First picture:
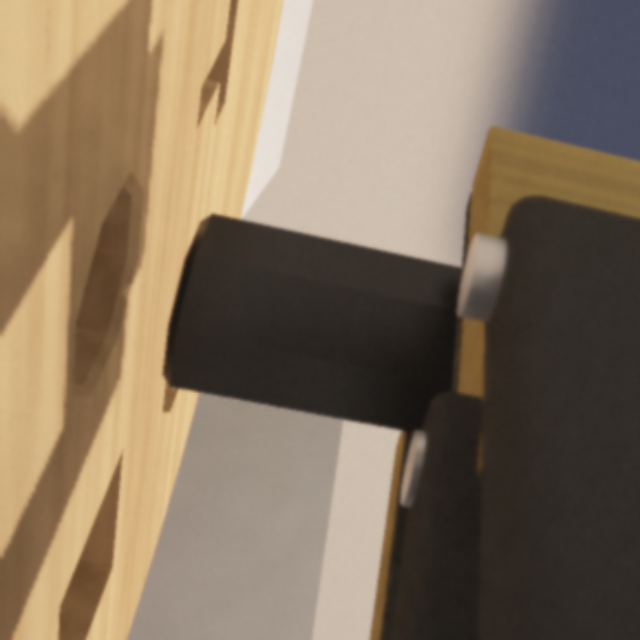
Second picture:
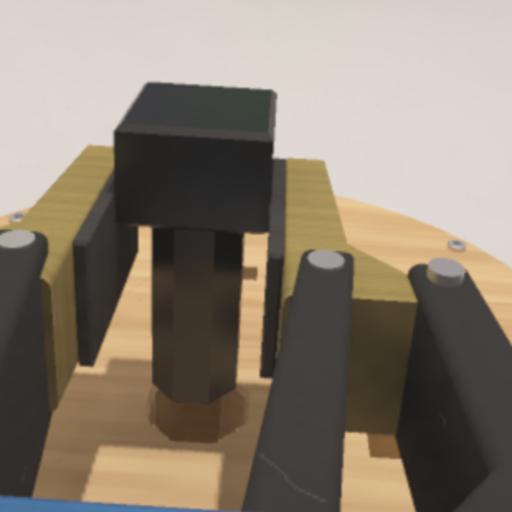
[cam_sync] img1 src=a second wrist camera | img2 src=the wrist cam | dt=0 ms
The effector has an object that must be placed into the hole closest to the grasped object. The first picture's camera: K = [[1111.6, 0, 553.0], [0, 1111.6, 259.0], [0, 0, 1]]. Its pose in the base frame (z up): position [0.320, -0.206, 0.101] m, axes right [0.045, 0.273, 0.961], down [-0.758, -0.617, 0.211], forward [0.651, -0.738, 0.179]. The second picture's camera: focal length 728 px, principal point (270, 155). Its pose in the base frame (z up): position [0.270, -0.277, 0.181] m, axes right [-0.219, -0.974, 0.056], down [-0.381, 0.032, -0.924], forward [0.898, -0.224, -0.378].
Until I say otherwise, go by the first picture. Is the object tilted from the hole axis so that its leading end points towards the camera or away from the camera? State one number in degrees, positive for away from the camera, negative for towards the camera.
0

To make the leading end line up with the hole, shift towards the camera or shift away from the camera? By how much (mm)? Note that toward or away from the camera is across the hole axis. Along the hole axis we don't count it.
away, 0.6 mm

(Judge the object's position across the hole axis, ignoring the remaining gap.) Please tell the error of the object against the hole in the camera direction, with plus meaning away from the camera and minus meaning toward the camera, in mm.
-0.6 mm

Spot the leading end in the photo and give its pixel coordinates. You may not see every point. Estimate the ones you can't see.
(184, 300)

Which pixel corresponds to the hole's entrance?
(110, 286)

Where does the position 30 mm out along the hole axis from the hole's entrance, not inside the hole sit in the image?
(433, 351)

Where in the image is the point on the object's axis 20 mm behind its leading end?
(400, 344)

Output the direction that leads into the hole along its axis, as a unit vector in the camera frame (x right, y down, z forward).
[-0.96, -0.21, -0.18]

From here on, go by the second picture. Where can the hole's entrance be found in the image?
(198, 404)

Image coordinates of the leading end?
(195, 378)

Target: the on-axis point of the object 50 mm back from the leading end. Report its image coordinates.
(202, 135)

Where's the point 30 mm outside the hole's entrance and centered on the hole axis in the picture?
(201, 272)

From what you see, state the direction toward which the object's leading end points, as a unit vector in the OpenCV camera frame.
[-0.06, 0.92, 0.38]

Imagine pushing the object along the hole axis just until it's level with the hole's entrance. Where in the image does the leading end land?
(195, 405)

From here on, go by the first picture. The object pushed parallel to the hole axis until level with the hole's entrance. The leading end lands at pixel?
(109, 285)

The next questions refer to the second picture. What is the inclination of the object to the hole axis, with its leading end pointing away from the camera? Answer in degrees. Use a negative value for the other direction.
0
